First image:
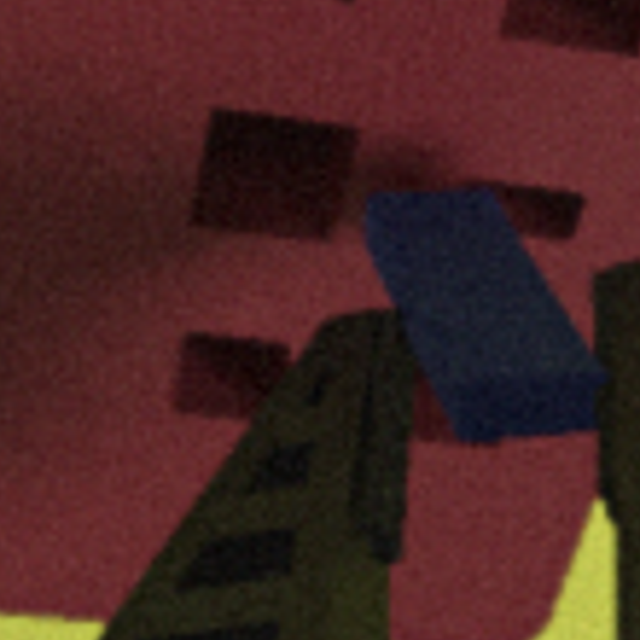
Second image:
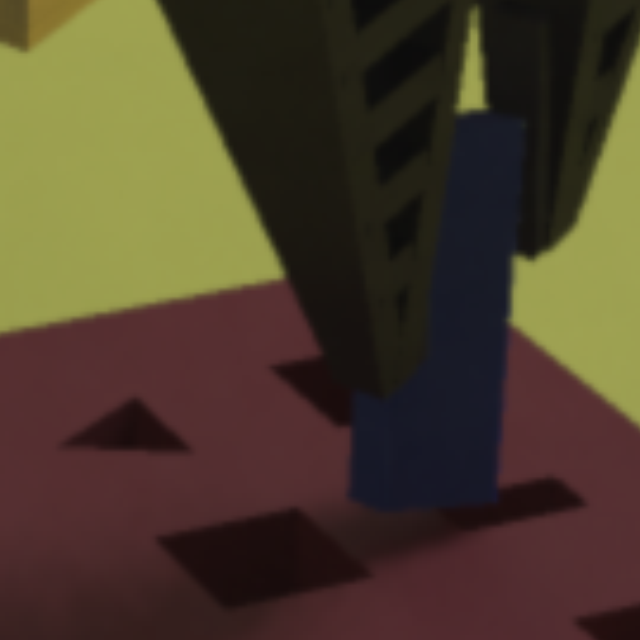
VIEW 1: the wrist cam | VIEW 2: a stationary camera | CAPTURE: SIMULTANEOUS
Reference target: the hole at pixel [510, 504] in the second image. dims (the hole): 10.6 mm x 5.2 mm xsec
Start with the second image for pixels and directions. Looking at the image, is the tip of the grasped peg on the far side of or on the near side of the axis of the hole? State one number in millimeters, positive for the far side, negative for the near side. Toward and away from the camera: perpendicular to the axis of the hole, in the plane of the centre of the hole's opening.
-4.3

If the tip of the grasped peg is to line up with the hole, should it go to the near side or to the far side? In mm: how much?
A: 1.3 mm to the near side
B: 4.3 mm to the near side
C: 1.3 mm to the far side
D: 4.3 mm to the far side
D

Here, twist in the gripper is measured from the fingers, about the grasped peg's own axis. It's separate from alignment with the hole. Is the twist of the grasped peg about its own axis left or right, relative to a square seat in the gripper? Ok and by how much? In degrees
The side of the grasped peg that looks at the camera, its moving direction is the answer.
left, 22 degrees

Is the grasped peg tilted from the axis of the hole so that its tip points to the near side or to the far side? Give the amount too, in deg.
near side, 14 degrees

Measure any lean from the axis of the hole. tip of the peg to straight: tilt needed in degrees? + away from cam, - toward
+14°

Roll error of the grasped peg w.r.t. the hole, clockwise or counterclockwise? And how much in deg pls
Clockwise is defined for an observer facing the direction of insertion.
counterclockwise, 6 degrees

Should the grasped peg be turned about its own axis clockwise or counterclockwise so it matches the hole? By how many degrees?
clockwise, 6 degrees
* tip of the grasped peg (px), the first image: (427,219)
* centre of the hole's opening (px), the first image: (518,210)
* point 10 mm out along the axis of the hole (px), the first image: (532,288)
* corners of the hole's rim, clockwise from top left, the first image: (462,176), (588,193), (572,243), (447,226)
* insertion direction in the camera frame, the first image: [-0.09, -0.56, 0.82]
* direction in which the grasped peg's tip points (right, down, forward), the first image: [-0.27, -0.41, 0.87]
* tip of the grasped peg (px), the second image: (421,499)
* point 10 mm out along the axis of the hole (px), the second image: (516,380)
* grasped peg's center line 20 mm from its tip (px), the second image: (441,226)
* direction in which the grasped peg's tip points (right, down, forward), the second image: [-0.06, 0.98, 0.17]
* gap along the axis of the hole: 2.2 mm
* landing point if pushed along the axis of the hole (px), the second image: (420,526)
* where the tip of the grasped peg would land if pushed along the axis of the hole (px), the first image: (425,202)
